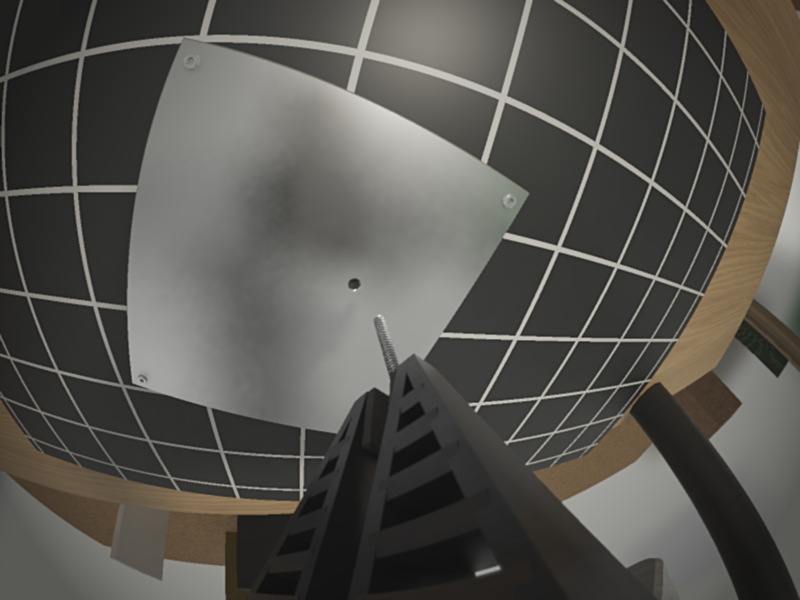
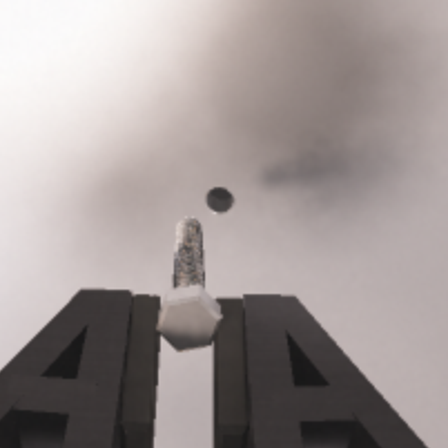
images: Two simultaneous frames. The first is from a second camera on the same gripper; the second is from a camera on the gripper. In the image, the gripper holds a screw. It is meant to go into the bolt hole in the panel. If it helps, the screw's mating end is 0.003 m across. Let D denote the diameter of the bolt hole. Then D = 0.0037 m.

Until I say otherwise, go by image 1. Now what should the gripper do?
Tilt the screw's tail end 12° toward the viewer, pivoting on its tip. Shift the screw 0.4 cm to the left and 0.2 cm toward the viewer. Then guide it straight in.
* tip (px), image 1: (378, 318)
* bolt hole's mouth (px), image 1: (354, 284)
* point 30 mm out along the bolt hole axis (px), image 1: (369, 355)
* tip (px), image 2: (189, 229)
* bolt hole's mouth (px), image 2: (219, 201)
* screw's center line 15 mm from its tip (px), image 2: (188, 277)
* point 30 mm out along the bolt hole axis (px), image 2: (191, 325)
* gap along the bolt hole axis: 1.7 cm
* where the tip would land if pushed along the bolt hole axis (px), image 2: (205, 173)
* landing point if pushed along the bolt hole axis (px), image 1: (369, 285)
